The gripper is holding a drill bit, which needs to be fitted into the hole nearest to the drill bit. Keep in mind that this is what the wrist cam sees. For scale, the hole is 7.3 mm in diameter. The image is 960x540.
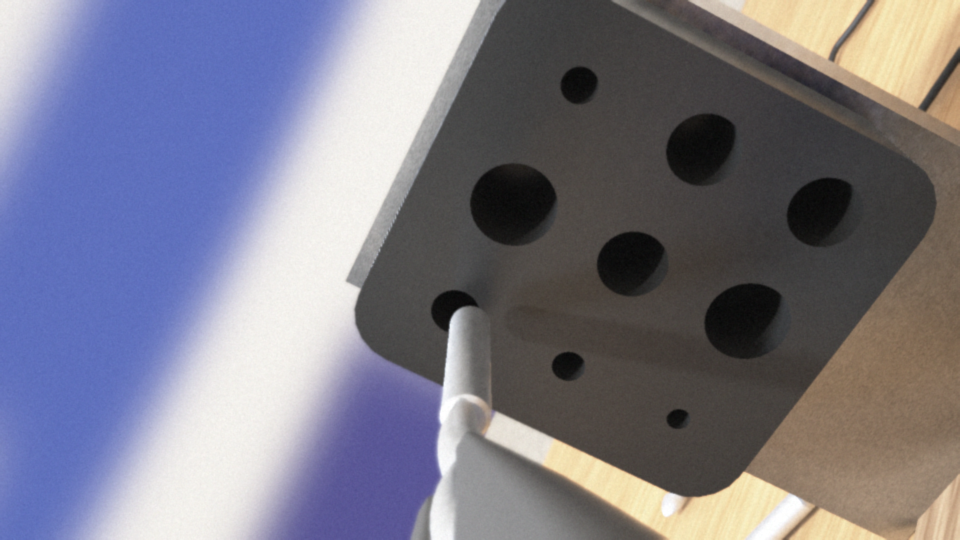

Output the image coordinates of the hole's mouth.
[455, 312]

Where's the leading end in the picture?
[470, 323]

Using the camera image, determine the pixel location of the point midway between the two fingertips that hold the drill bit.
[480, 486]

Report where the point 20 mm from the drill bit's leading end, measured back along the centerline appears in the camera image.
[467, 378]

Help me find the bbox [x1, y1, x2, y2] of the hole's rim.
[430, 290, 479, 333]

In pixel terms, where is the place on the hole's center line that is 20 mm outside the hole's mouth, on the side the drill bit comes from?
[439, 380]

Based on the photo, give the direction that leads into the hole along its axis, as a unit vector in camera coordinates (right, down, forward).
[0.08, -0.41, 0.91]

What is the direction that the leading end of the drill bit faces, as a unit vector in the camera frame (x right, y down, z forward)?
[0.00, -0.28, 0.96]

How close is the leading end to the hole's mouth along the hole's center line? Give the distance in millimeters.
4.3 mm

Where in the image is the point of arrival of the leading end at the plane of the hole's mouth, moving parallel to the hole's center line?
[472, 310]

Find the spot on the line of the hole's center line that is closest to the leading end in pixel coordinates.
[452, 325]

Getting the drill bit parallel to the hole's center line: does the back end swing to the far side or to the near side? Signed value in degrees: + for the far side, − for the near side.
+8

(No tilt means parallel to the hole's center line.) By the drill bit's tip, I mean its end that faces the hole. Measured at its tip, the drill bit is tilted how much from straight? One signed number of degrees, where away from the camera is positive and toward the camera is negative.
+8°

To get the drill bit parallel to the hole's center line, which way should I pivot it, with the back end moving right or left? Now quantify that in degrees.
3 degrees left

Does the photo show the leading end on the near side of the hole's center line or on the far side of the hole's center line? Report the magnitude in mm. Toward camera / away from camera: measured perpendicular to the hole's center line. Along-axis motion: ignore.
0.9 mm to the near side

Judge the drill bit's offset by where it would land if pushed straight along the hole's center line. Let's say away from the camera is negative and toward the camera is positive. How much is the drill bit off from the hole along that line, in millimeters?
+0.9 mm

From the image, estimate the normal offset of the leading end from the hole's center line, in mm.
2.7
